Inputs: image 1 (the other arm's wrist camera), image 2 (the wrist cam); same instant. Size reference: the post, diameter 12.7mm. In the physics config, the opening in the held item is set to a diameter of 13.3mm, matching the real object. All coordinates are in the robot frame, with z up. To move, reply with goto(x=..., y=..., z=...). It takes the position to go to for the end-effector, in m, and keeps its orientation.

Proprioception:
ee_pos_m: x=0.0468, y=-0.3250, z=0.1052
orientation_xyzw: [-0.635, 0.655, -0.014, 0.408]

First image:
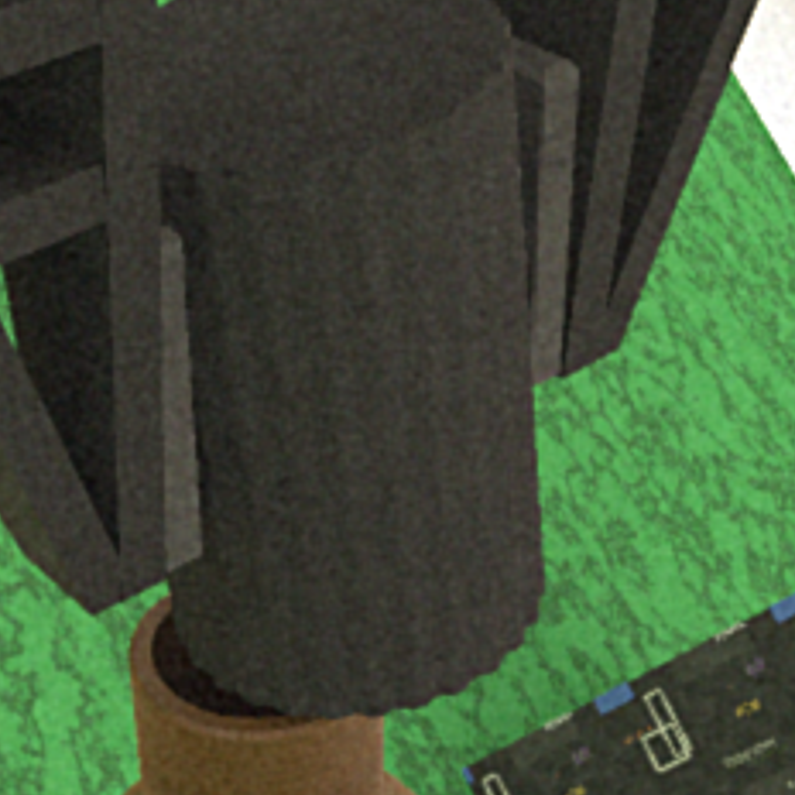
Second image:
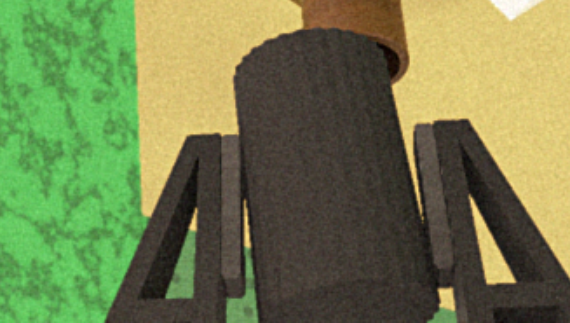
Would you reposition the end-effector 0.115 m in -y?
goto(x=0.0468, y=-0.4400, z=0.1052)
